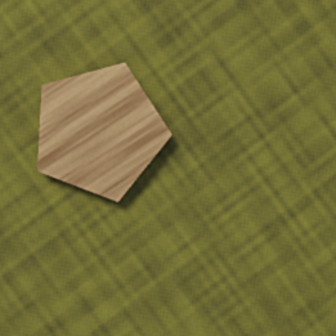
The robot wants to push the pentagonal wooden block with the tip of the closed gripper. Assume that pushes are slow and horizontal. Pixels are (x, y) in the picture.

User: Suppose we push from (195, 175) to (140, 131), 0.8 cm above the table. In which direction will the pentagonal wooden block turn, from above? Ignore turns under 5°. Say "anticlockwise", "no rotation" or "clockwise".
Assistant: anticlockwise
